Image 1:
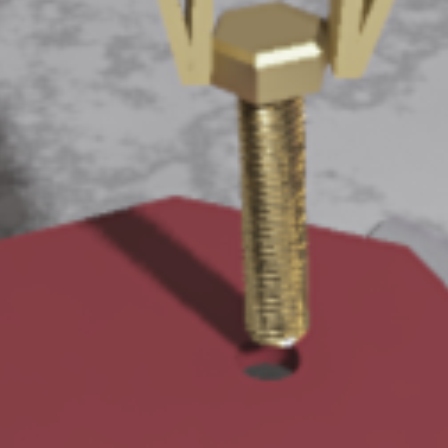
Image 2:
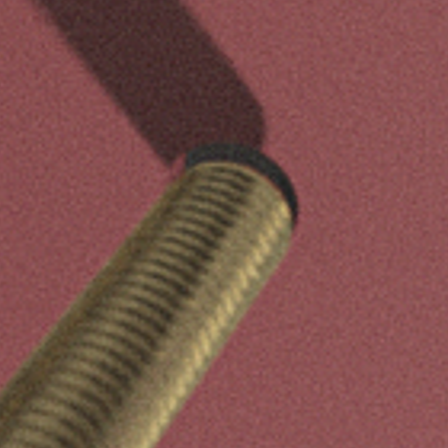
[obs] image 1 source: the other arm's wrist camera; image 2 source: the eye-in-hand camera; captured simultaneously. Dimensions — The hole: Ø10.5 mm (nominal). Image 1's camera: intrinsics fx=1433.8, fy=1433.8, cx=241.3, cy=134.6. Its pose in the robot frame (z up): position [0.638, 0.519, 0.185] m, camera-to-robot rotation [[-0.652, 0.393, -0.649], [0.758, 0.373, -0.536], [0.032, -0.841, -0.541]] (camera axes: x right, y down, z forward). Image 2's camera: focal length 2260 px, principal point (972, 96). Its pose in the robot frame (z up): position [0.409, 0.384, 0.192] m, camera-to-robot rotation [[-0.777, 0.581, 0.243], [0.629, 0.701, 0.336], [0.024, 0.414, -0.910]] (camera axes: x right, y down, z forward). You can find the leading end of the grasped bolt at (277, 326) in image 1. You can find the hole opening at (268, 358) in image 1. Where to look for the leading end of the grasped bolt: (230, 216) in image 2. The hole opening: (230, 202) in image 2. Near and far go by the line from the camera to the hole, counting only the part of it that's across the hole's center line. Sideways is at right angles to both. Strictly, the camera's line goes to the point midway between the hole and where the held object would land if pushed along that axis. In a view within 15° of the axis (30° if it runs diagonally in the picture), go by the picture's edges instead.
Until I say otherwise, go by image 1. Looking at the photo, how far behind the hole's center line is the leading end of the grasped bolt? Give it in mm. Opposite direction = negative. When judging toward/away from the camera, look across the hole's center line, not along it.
2
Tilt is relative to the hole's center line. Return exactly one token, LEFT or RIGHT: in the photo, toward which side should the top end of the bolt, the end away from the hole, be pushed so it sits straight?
RIGHT
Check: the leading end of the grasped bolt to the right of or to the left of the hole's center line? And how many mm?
1 mm right
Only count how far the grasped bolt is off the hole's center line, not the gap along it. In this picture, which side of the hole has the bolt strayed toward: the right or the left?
It has strayed toward the right.
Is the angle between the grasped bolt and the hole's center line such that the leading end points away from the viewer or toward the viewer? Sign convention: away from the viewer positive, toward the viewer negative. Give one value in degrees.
0.8
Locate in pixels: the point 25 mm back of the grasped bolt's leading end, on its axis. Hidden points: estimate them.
(273, 198)
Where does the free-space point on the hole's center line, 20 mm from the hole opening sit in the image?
(273, 258)
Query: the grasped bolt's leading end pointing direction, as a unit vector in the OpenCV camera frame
[0.04, 0.84, 0.55]
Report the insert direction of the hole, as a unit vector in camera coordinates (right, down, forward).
[-0.03, 0.84, 0.54]
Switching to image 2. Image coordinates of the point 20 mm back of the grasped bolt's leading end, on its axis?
(128, 352)
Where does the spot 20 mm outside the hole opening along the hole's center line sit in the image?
(152, 332)
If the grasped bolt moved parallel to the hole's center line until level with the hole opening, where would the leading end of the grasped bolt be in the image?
(248, 186)
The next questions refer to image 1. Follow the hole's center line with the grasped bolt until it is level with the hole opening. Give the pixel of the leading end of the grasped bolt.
(276, 351)
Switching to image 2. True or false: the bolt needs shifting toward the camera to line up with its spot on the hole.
False
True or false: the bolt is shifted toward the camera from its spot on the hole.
True
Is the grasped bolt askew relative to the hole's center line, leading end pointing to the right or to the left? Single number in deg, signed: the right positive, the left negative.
3.4
